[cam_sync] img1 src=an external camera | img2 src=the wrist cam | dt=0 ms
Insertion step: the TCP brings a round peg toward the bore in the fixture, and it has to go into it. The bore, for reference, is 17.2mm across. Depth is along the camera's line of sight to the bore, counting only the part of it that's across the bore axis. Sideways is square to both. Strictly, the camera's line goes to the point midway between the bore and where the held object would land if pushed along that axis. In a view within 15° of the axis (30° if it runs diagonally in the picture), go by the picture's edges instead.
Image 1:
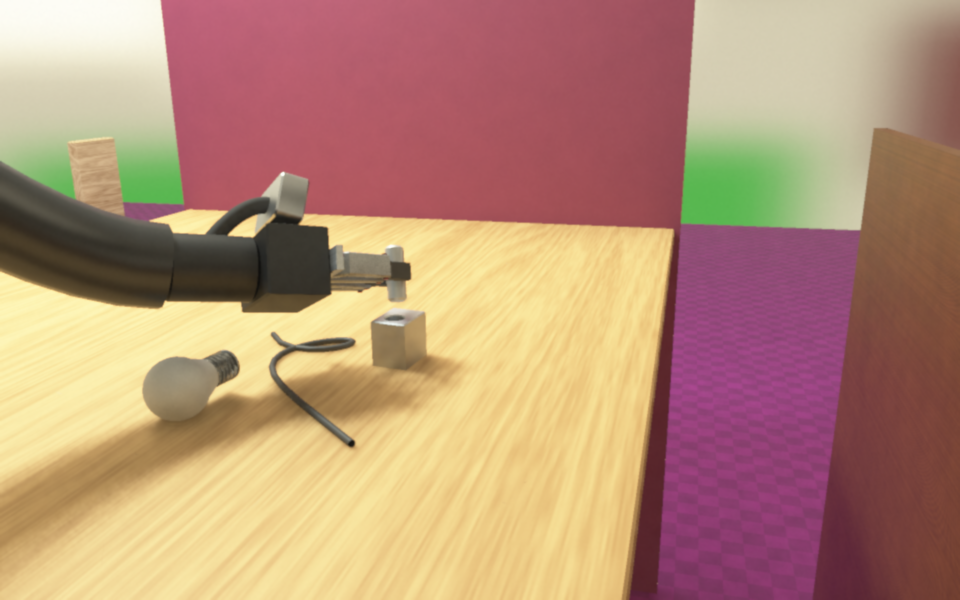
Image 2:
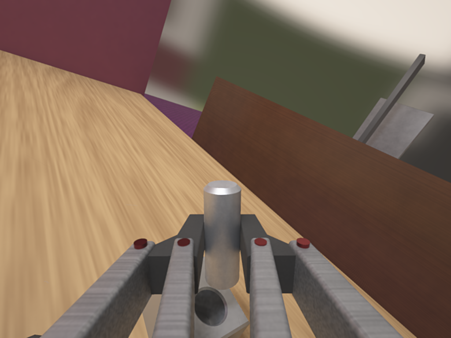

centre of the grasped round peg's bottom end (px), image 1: x=397, y=301
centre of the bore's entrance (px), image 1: x=394, y=317
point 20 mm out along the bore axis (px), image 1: x=393, y=296
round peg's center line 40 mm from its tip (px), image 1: x=394, y=257
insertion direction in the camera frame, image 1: [0.01, 0.96, 0.28]
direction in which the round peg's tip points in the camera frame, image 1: [0.08, 0.98, -0.16]
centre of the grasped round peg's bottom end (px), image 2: x=222, y=279
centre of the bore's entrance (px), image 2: x=210, y=304
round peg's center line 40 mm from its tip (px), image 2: x=222, y=203
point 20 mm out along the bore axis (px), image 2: x=227, y=278
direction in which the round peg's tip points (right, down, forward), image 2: [0.00, 0.98, 0.21]
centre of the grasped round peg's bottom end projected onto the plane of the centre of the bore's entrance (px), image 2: x=210, y=297
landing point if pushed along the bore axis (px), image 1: x=398, y=317
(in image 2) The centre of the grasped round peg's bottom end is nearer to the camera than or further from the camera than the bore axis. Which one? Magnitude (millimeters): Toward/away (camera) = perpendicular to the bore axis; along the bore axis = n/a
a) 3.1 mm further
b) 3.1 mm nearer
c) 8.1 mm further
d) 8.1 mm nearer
a
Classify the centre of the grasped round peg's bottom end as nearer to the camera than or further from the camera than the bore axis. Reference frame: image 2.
further
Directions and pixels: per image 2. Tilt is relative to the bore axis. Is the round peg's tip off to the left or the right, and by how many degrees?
The right, 26.1°
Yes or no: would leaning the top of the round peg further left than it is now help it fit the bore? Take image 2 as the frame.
no
